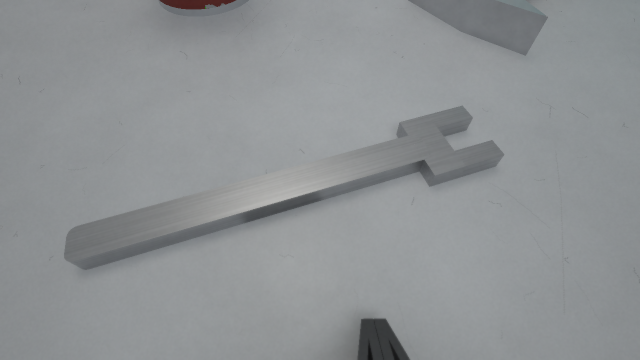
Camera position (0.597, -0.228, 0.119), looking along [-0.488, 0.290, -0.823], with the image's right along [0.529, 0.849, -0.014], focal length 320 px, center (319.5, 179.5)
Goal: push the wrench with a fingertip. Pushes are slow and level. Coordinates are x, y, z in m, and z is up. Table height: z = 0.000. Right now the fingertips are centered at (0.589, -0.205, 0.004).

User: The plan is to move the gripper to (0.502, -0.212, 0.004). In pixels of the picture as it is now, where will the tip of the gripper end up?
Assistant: (243, 162)

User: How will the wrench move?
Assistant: It slides, and turns clockwise by about 20° (seen from above).

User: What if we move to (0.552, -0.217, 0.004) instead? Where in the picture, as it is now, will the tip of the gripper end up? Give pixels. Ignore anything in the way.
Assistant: (287, 256)

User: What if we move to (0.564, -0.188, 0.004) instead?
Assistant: (368, 243)

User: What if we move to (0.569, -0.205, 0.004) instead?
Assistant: (339, 279)

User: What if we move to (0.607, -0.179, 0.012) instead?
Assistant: (479, 329)
